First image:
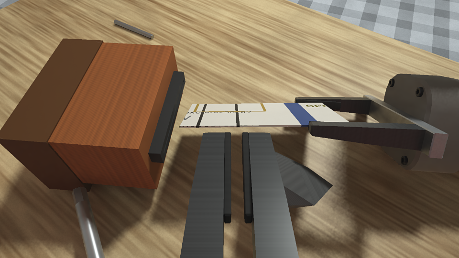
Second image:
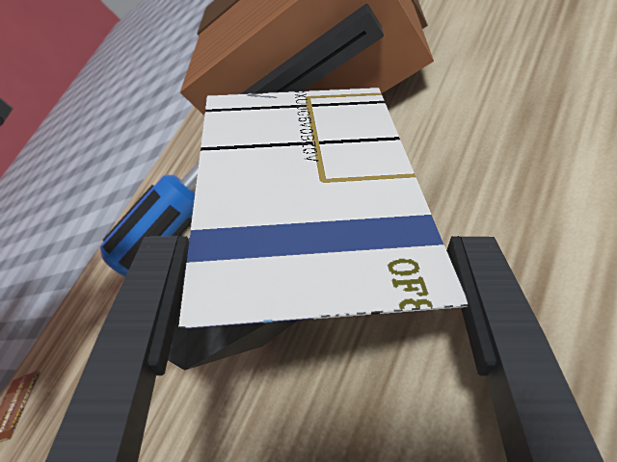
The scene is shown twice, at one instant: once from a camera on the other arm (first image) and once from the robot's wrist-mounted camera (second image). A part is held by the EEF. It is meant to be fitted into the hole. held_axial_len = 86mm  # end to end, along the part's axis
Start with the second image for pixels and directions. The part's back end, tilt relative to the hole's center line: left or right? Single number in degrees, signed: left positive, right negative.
-5
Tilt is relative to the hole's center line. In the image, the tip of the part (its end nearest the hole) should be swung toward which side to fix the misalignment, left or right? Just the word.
right
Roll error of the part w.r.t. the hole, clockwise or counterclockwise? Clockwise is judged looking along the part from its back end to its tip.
Clockwise
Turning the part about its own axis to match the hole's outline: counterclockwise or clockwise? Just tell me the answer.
Counterclockwise
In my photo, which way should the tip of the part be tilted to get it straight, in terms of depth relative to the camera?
Toward the camera
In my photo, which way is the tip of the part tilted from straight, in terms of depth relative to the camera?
Away from the camera
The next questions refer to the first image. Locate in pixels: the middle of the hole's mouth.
(174, 113)
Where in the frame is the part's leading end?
(186, 114)
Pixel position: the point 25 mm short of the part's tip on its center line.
(229, 113)
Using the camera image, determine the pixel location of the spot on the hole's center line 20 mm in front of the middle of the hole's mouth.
(208, 115)
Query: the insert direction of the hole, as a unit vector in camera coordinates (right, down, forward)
[-0.99, -0.07, 0.08]
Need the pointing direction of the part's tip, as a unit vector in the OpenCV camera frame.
[-1.00, 0.01, 0.00]
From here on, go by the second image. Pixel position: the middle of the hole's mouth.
(294, 81)
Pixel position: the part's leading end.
(294, 92)
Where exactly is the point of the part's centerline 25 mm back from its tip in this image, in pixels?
(300, 136)
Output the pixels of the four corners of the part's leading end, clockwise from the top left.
(211, 95), (374, 87), (374, 90), (212, 98)
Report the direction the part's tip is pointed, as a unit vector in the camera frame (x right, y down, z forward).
[-0.09, -0.69, 0.71]
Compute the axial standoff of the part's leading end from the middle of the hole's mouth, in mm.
7.2 mm
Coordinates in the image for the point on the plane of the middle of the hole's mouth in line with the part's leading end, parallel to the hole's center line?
(294, 81)
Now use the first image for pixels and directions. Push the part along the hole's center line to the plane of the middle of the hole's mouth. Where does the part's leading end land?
(174, 113)
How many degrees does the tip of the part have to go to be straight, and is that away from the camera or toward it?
4°, away from the camera
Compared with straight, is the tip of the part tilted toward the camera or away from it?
The tip is tilted 4° toward the camera.
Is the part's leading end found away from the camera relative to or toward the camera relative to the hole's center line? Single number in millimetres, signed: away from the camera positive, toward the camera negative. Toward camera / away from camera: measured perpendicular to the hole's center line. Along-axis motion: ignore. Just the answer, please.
0.0
